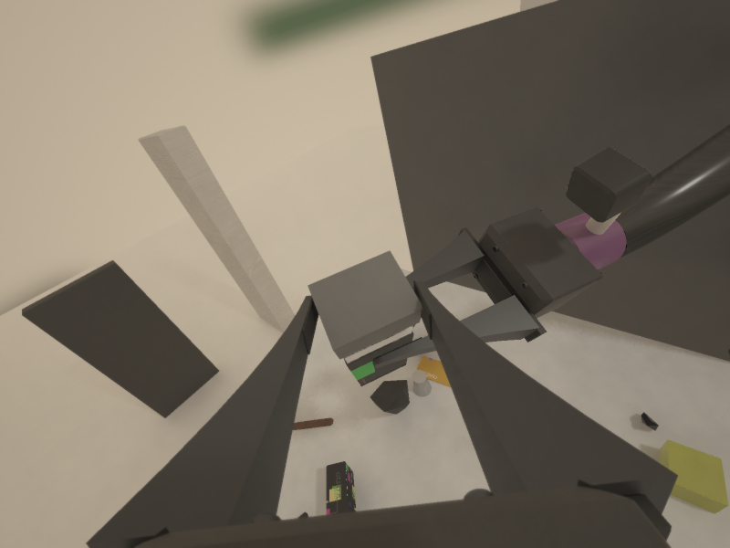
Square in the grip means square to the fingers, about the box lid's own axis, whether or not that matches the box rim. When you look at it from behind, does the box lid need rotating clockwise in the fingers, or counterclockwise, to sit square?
clockwise
